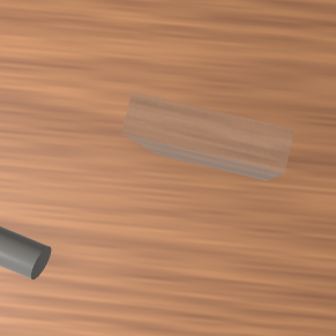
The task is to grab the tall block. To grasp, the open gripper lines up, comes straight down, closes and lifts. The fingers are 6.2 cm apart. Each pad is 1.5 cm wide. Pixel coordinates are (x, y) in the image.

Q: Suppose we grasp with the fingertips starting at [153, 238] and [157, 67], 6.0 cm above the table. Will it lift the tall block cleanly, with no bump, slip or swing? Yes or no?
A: Yes
